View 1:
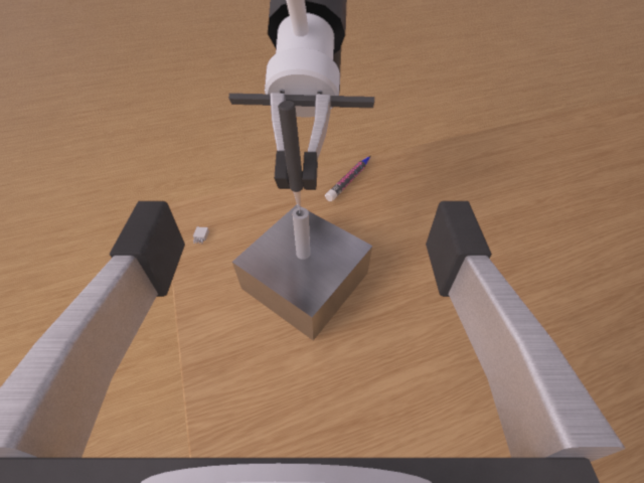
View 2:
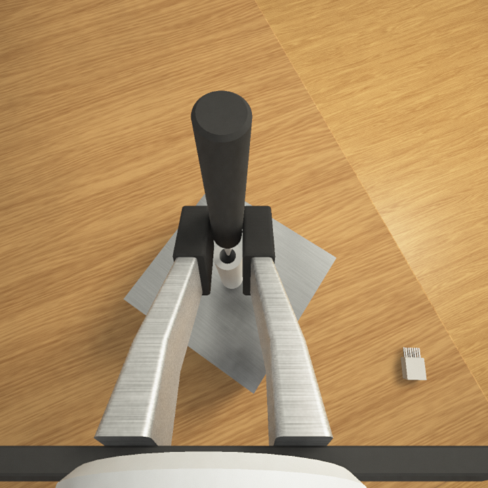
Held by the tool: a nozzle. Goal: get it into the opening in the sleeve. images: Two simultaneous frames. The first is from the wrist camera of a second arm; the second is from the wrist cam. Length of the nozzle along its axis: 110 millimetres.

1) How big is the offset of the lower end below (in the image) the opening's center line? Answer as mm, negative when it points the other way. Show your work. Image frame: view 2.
Lower end at (228, 254), opening at (227, 255)
Gap along the axis ≈ 1.2 mm
Pushed straight in, it lands at (228, 254)
Its miss has a component of 1.0 px toward the top of the picture
Scale that way ≈ 1.83 px/mm
Offset = 1.0 / 1.83 = 0.5 mm
=> -0.5
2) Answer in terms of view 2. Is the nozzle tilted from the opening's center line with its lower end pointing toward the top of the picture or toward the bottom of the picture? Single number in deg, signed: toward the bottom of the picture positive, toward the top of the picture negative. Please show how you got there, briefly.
Lower end at (228, 254)
50 mm back along its center line: (226, 220)
If it were straight, that would be at (222, 220)
The difference has a component of 0.2 px toward the top of the picture
At about 2.49 px/mm, that's 0.2 / 2.49 = 0.1 mm
Its tail end leans asin(0.1 / 50) = 0° that way
=> 0
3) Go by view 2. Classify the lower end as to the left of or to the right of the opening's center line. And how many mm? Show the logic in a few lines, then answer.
Lower end at (228, 254), opening at (227, 255)
Gap along the axis ≈ 1.2 mm
Pushed straight in, it lands at (228, 254)
Its miss has a component of 0.8 px right
Scale that way ≈ 1.89 px/mm
Offset = 0.8 / 1.89 = 0.4 mm
=> 0.4 mm right
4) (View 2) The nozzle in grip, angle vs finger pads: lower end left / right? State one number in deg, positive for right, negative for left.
-2
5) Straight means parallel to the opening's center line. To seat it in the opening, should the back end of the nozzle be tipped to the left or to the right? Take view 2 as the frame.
left
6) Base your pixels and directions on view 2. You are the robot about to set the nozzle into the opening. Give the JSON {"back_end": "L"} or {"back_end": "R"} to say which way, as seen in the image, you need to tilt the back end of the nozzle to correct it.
{"back_end": "L"}
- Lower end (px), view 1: (299, 212)
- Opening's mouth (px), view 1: (300, 213)
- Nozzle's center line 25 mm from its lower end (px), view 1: (297, 193)
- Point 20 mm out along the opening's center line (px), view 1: (299, 197)
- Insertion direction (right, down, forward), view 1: [0.00, 0.63, 0.78]
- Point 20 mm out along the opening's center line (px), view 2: (225, 245)
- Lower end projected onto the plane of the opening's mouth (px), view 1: (299, 213)
